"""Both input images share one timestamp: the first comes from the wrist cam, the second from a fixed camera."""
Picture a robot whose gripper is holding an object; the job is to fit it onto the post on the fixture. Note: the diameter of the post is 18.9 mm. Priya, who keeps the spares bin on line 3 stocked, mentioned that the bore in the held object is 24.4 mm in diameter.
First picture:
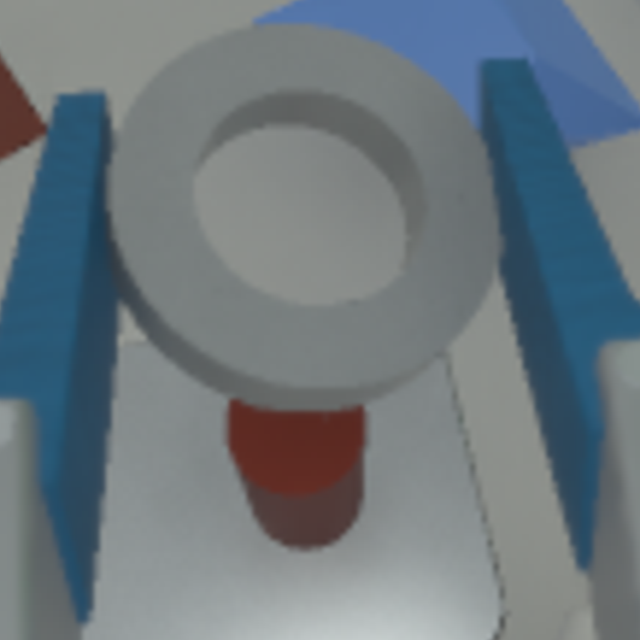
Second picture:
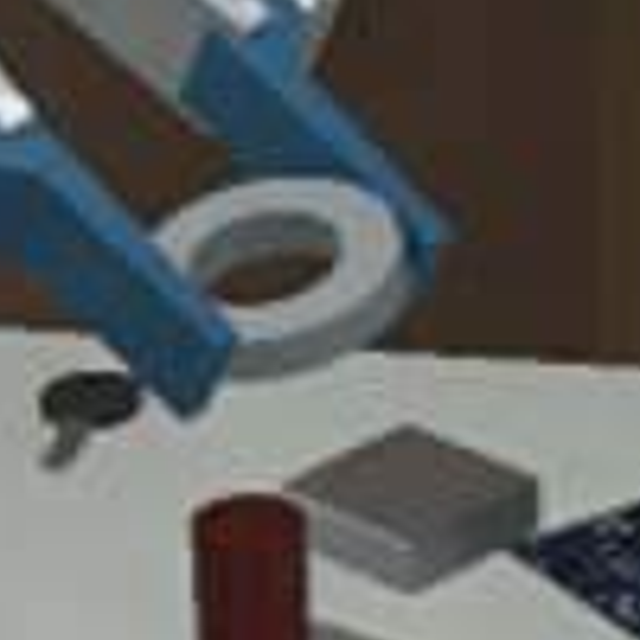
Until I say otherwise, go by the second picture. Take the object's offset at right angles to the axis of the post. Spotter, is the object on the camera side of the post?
Yes
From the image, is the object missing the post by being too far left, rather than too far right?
No
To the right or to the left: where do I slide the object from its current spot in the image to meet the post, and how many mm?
To the left, 5.7 mm
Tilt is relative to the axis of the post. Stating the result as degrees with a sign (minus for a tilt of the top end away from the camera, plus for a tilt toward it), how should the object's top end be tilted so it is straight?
-11°
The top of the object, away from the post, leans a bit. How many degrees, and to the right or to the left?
9° to the left
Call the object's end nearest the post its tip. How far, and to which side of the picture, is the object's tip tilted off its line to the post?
9° to the right
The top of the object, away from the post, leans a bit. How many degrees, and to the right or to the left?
9° to the left
